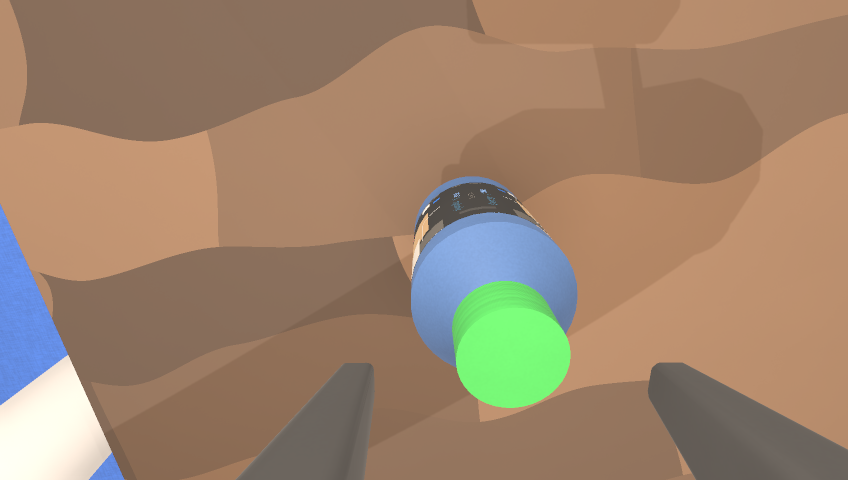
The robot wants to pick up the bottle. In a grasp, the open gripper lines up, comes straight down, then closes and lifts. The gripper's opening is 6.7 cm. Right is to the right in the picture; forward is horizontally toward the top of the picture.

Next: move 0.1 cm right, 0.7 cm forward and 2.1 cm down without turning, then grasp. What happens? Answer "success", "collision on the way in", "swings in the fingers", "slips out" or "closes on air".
success
